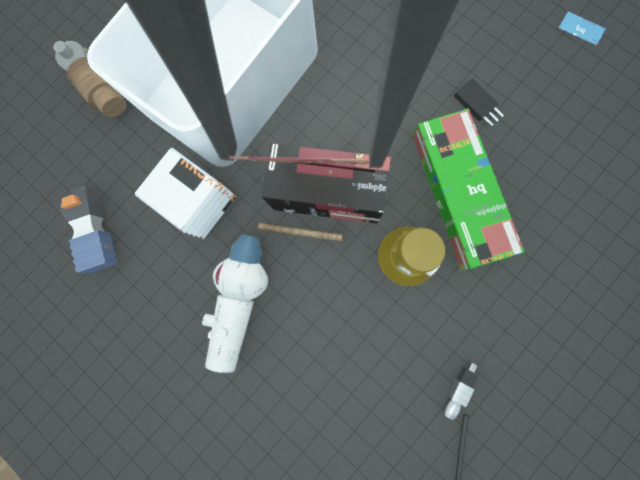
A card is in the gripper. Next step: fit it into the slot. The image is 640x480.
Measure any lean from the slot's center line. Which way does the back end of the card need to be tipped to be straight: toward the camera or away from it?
The back end needs to be tipped away from the camera.

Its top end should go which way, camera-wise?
Away from the camera.

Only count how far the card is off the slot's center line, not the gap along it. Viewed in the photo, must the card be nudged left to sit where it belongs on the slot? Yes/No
No

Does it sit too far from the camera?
Yes.

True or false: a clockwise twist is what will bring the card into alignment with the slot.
True

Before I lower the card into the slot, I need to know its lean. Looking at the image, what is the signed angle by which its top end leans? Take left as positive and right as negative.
5°

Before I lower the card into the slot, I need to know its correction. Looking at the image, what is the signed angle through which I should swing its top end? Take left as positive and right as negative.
-5°
